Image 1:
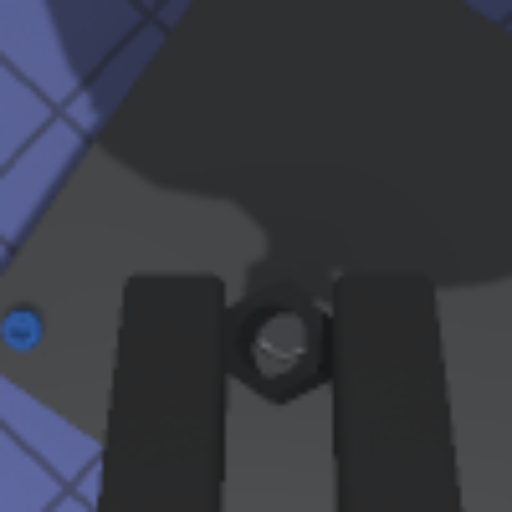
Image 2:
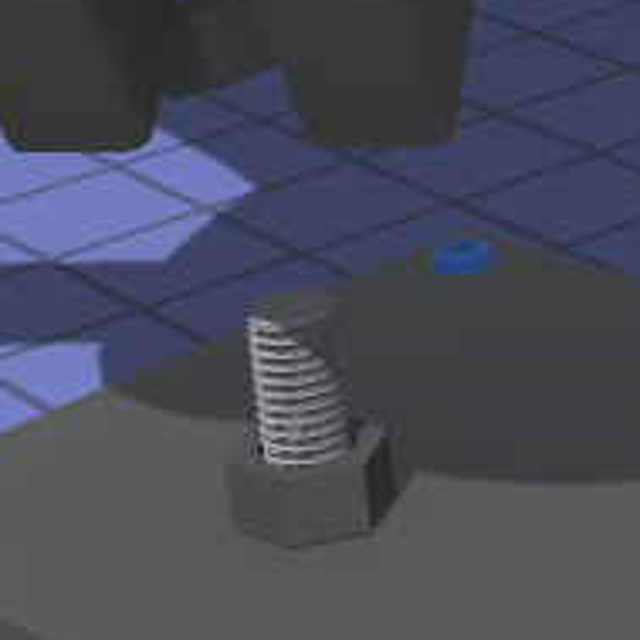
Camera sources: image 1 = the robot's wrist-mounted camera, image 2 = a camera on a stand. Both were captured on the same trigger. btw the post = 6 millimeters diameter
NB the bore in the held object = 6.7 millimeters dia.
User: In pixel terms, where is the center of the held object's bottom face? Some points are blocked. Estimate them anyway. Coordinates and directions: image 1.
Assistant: [287, 348]
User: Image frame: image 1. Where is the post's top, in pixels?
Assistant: [284, 324]
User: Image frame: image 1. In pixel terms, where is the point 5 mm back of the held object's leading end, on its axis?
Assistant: [271, 340]
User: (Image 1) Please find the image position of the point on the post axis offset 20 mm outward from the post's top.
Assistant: [285, 314]
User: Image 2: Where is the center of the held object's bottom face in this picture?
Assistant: [249, 68]
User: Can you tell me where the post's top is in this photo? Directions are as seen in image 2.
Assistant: [290, 305]
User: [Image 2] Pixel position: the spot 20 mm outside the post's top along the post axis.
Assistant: [254, 16]
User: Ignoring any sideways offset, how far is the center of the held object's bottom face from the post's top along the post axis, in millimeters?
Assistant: 17.6 mm
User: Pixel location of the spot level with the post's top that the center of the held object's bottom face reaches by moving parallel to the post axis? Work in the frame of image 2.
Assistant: [281, 324]
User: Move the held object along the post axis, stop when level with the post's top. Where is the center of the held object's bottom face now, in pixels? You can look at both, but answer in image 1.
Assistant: [286, 354]
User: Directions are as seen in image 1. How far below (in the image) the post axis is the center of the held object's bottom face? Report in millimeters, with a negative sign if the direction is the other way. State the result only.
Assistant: 3.1
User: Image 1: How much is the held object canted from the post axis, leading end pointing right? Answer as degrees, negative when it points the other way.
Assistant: 17.8
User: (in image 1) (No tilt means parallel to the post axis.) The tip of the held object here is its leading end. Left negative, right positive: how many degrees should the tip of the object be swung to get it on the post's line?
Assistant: -17.8°
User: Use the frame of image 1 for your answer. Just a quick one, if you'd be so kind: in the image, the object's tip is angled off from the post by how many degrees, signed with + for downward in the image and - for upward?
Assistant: +6.9°
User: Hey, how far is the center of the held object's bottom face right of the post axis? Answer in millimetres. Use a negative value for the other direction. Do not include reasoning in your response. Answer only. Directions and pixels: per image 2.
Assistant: -0.7
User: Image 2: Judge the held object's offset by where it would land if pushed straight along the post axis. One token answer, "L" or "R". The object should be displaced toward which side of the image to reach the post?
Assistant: R
